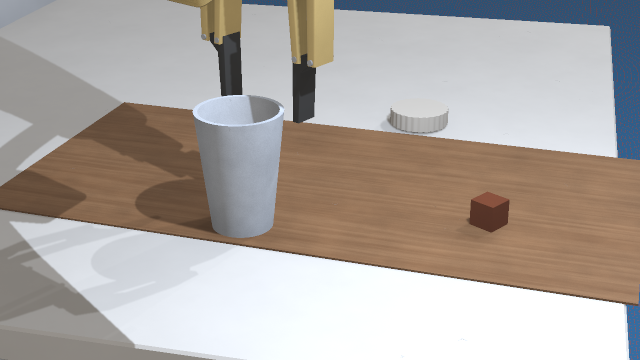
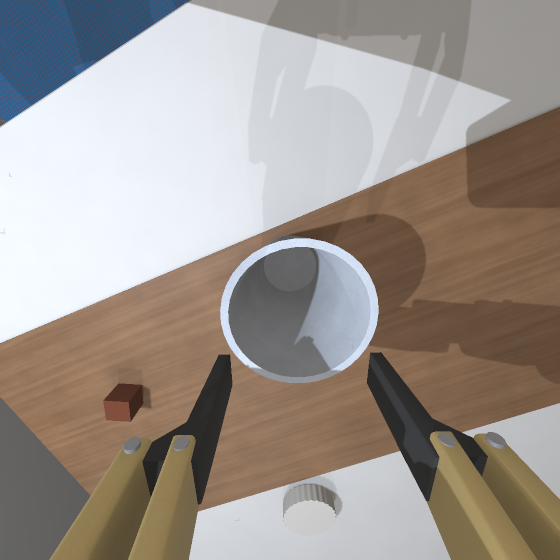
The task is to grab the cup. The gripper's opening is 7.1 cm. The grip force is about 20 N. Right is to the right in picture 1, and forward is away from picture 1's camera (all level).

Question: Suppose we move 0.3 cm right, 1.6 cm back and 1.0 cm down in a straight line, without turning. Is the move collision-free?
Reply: No
